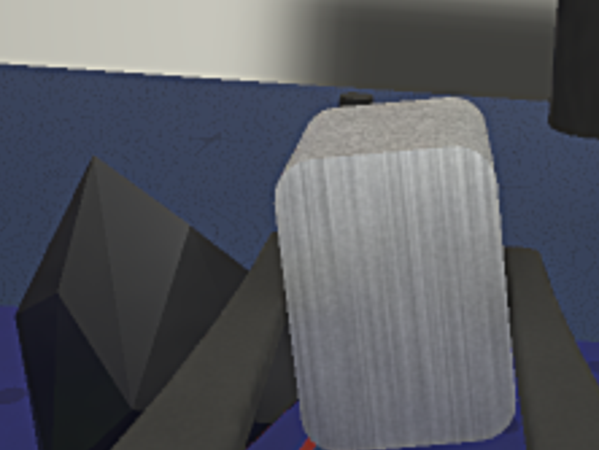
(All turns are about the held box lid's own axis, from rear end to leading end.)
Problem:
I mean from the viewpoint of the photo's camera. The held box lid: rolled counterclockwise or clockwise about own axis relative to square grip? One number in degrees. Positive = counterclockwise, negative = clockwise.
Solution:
9.6
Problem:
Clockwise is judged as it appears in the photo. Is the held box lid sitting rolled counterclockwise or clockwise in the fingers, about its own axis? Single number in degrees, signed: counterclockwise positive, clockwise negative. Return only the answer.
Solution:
9.6
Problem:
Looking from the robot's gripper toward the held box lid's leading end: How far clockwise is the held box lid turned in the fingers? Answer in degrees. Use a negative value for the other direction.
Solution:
-9.6
